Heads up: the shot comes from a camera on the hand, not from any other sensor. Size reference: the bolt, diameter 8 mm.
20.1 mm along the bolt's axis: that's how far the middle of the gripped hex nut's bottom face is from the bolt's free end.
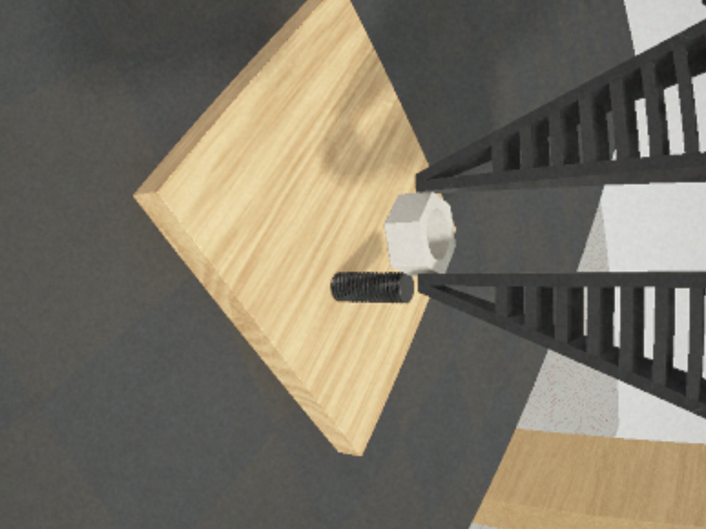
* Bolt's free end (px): (407, 287)
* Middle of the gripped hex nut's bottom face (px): (403, 235)
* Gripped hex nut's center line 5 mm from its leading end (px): (429, 234)
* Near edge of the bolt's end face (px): (400, 288)
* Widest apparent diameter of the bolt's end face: 31 px
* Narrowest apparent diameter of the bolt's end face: 15 px
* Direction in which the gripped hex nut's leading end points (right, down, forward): [-0.76, 0.01, 0.65]
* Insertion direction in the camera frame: [-0.76, 0.01, 0.65]
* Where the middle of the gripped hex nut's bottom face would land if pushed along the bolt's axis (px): (312, 239)

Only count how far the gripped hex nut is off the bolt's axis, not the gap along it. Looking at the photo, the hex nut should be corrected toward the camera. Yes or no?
No

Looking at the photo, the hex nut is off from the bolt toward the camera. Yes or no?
Yes

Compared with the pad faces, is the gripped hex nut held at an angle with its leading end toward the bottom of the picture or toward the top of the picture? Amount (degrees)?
0 deg

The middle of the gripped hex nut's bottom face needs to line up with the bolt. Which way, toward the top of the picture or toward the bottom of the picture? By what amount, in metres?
0.011 m down

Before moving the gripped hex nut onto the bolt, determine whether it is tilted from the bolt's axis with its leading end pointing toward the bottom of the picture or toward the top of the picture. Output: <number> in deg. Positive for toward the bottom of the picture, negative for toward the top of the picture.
0
